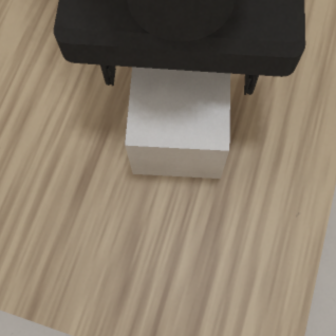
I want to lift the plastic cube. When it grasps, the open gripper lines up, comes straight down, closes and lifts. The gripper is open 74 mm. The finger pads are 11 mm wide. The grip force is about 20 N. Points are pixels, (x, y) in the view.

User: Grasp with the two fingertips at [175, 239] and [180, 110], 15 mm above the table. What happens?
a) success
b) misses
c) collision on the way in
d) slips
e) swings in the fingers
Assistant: c
